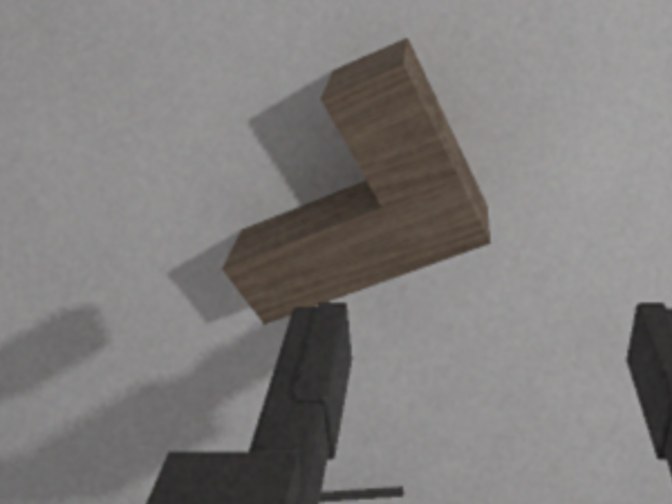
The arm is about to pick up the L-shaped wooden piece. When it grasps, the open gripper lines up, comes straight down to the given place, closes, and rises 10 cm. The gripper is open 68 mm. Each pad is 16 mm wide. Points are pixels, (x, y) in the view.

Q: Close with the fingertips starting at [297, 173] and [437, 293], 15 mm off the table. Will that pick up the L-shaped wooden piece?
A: Yes
